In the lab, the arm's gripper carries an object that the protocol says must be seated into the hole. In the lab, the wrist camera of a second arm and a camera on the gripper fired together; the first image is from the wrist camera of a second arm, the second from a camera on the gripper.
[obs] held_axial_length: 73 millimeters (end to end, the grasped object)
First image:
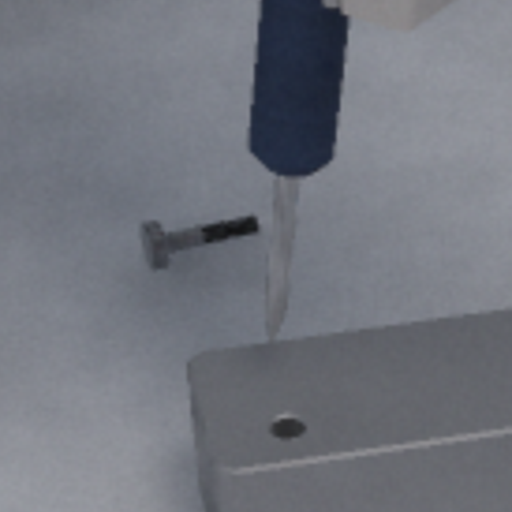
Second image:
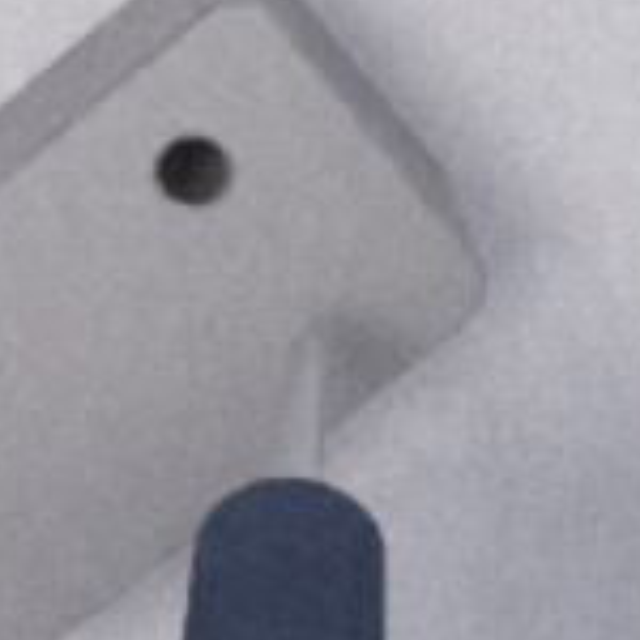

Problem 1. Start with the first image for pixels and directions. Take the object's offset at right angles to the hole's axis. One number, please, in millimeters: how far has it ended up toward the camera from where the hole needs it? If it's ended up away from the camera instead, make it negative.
-10.9 mm
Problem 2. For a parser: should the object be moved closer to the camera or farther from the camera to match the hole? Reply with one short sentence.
It should be moved closer to the camera.
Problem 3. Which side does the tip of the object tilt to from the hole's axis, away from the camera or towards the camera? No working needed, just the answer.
towards
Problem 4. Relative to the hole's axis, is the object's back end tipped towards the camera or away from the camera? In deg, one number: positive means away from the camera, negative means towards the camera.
4.3
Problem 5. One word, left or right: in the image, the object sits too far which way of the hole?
left
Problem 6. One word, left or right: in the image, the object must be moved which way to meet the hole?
right
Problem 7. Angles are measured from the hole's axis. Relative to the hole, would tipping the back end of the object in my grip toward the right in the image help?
No
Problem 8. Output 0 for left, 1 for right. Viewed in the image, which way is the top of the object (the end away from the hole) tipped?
1
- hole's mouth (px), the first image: (287, 426)
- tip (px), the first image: (271, 343)
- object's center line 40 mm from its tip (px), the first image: (302, 36)
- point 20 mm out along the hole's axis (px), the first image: (277, 287)
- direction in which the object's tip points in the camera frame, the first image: [-0.14, 0.76, 0.63]
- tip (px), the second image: (306, 328)
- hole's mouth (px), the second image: (193, 173)
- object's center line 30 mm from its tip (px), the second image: (287, 601)
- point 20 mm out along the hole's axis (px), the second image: (202, 276)
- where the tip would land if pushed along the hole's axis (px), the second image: (301, 301)
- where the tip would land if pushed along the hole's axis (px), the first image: (274, 376)
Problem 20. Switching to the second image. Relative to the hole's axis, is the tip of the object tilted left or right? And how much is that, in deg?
right, 6.5°
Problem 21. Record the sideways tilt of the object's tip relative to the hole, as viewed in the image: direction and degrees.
Right, 6.5°
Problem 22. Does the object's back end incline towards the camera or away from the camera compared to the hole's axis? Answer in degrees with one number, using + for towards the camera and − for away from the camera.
-7.7
